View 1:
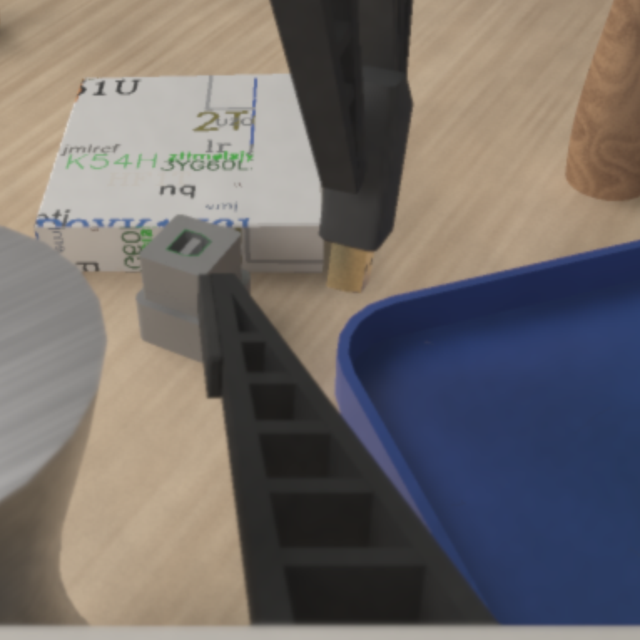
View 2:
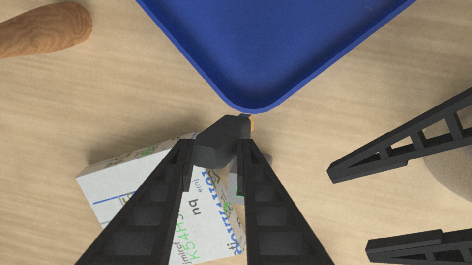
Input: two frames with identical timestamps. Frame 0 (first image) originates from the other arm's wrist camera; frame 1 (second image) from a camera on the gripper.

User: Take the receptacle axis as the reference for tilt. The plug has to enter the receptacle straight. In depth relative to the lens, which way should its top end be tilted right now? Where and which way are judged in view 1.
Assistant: Toward the lens
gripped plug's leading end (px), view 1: [348, 283]
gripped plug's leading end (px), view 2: [246, 120]
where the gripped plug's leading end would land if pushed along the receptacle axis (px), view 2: [246, 120]
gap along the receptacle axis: 0.9 mm
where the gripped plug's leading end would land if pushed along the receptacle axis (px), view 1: [348, 287]
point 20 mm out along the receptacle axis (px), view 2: [237, 210]
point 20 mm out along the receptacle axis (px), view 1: [184, 172]
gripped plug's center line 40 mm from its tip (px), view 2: [211, 151]
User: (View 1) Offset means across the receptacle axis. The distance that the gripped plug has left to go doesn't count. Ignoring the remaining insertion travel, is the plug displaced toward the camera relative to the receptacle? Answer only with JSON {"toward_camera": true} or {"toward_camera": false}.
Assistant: {"toward_camera": true}
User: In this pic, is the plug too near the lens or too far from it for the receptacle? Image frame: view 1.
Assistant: Too near
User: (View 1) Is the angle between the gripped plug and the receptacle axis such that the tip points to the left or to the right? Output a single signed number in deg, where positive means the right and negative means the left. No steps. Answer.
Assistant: -6
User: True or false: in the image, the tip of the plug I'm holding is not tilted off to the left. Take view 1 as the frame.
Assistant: False
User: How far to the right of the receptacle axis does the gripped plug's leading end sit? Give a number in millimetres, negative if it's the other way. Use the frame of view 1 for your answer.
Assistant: 35.1
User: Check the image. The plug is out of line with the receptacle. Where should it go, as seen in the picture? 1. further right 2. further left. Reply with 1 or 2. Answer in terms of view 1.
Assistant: 2
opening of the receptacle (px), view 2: [244, 190]
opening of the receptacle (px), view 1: [190, 244]
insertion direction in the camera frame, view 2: [0.19, -0.36, 0.91]
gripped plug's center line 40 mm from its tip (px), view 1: [373, 107]
